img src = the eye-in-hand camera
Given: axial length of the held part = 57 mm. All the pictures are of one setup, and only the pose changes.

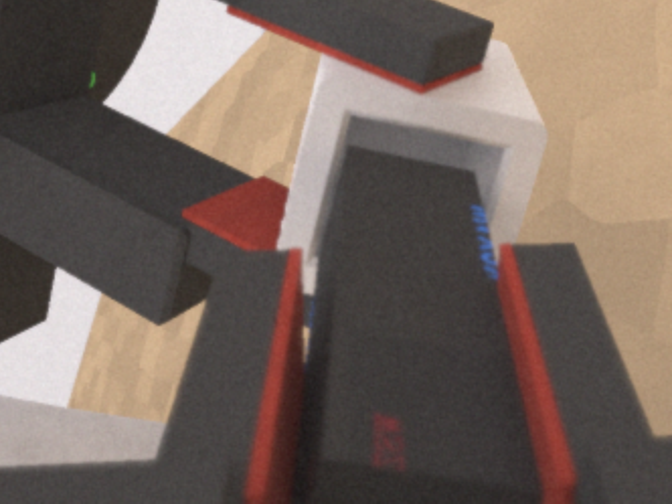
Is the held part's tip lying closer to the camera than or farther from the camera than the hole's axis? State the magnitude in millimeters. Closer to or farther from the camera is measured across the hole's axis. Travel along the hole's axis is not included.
0.5 mm farther

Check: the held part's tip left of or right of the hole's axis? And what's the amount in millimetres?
1.9 mm left

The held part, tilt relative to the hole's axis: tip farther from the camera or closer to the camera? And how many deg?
0°

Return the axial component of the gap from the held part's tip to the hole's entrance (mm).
1.7

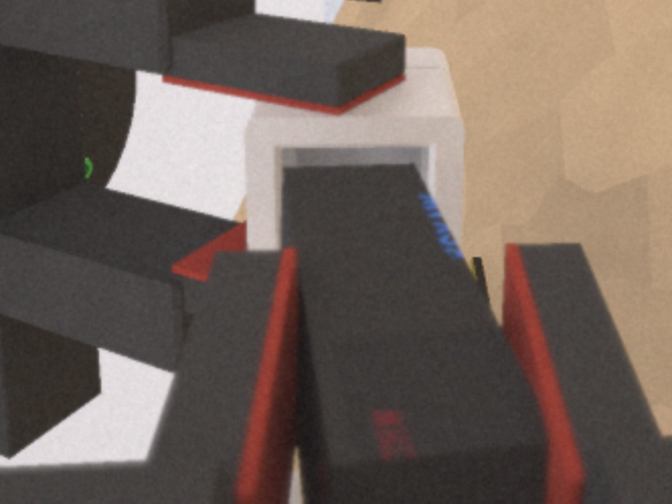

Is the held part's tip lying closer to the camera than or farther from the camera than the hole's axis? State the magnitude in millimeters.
5.0 mm closer

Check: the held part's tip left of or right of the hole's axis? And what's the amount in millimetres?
1.2 mm left

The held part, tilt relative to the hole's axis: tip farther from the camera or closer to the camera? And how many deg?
1° farther

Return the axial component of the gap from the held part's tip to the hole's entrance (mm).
13.0

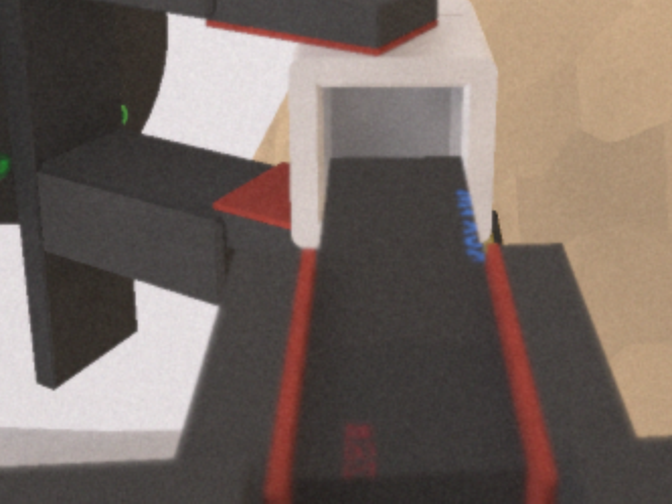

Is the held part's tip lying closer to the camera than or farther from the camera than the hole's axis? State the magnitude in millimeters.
0.0 mm

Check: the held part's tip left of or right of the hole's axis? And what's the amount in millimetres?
0.0 mm

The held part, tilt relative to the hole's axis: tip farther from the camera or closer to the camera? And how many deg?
0°

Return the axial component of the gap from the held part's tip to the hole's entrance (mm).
20.5

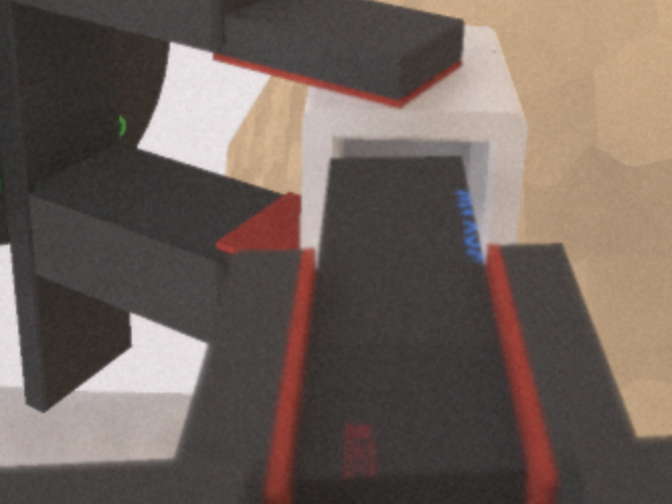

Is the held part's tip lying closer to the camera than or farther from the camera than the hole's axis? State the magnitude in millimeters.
4.4 mm closer

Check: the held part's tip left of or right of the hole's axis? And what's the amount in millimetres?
2.3 mm left

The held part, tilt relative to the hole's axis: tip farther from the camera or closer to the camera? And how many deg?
3° farther

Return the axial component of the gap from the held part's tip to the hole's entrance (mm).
8.9

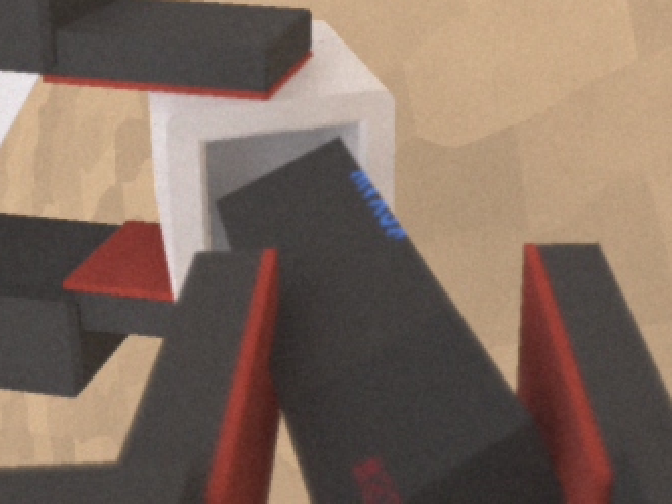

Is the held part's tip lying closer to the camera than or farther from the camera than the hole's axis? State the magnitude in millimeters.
2.6 mm closer

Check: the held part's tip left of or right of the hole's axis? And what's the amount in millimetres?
1.2 mm right

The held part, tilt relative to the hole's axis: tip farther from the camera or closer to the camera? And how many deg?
0°

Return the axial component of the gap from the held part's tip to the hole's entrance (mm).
10.6

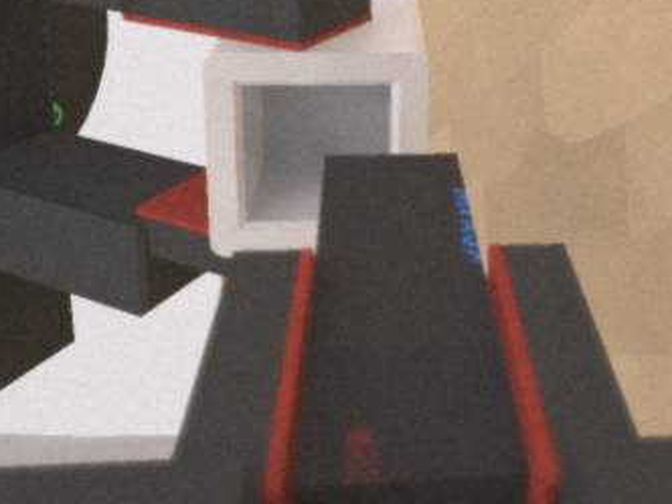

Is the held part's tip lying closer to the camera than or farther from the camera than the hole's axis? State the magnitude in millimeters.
2.1 mm farther

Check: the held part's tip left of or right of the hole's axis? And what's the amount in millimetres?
10.5 mm right

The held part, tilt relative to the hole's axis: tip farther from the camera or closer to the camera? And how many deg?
1° closer

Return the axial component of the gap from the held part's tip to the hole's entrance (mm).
12.7

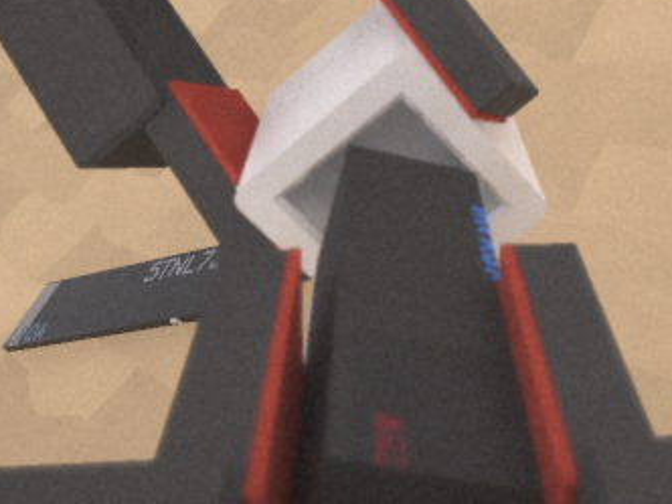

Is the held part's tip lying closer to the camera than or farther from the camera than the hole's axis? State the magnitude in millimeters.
0.2 mm farther

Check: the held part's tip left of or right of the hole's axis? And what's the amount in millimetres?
0.2 mm right

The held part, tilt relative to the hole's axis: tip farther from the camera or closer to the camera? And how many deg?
0°

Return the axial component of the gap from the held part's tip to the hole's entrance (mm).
3.2

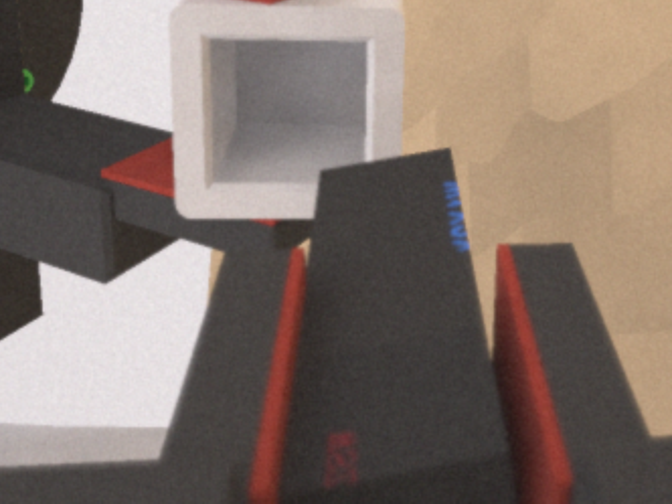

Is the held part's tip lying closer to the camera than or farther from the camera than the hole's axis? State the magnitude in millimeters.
9.4 mm farther

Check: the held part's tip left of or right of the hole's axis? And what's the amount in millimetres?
15.7 mm right

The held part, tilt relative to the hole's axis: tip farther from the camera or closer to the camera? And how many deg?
0°

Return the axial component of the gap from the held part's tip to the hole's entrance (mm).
9.9
